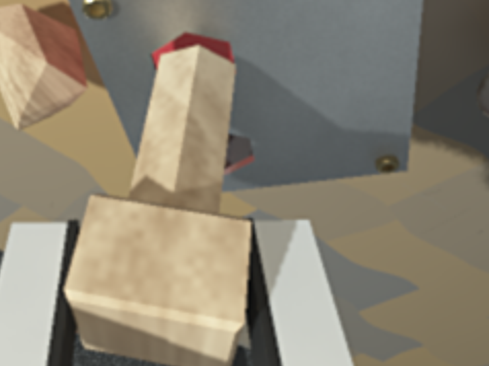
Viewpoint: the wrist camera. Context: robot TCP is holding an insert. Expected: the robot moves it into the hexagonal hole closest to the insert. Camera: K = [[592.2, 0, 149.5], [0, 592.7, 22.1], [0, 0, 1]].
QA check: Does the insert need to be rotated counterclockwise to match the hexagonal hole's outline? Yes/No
Yes
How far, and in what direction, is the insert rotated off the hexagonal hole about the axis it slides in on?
13 degrees clockwise
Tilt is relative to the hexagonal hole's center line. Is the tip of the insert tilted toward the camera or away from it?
toward
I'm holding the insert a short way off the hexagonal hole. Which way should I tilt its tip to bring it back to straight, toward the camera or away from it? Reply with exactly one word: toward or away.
away
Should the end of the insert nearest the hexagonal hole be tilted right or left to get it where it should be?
left
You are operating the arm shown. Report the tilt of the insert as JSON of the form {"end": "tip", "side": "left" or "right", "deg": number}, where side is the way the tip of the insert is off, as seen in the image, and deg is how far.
{"end": "tip", "side": "right", "deg": 10}
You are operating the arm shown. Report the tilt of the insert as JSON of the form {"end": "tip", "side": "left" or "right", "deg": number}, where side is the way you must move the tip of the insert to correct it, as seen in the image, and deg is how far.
{"end": "tip", "side": "left", "deg": 10}
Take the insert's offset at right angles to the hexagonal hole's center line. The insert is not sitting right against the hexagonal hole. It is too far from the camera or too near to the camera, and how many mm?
Too far from the camera, by 1.1 mm.
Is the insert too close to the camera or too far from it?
Too far
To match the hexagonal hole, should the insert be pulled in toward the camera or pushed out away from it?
Pulled in
